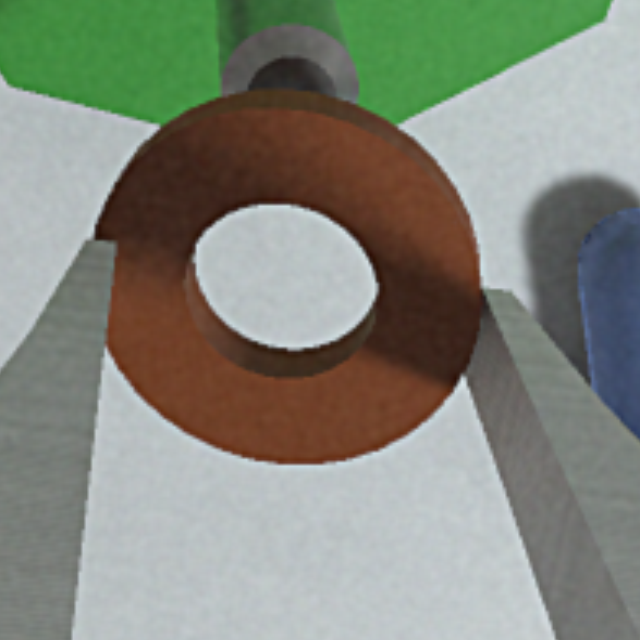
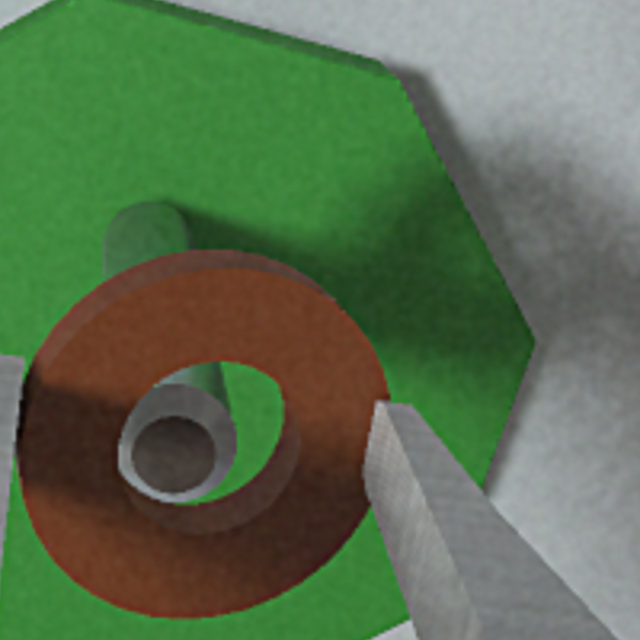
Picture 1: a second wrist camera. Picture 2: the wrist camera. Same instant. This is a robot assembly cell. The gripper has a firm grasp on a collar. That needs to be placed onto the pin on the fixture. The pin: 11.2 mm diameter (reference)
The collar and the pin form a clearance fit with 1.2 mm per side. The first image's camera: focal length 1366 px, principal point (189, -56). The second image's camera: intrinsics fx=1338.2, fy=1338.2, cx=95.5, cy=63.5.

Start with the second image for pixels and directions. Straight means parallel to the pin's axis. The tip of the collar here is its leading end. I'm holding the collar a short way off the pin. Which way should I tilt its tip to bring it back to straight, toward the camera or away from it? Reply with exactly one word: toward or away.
away
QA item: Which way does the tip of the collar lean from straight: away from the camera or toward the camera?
The tip leans 2° toward the camera.
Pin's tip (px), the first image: (291, 98)
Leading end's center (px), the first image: (286, 265)
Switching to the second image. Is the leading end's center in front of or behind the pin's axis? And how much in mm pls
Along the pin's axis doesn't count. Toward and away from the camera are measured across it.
In front, 9 mm
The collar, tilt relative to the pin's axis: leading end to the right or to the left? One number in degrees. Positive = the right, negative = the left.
-10
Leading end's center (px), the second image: (196, 422)
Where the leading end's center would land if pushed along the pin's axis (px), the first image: (277, 198)
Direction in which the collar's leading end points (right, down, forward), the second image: [-0.18, -0.22, 0.96]
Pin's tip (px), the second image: (173, 455)
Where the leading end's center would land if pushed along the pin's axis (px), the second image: (186, 359)
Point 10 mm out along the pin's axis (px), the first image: (300, 150)
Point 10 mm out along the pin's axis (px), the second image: (181, 519)
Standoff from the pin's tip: 11 mm
